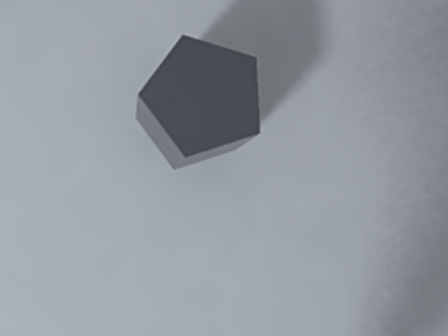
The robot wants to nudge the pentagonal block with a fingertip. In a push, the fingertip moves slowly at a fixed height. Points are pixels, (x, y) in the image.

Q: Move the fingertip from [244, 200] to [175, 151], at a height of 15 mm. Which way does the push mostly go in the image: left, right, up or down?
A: left

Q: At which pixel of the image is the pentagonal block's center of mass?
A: [196, 107]

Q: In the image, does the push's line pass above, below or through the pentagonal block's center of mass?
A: Below it

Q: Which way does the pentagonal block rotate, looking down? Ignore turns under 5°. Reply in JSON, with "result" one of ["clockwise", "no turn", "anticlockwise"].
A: {"result": "clockwise"}
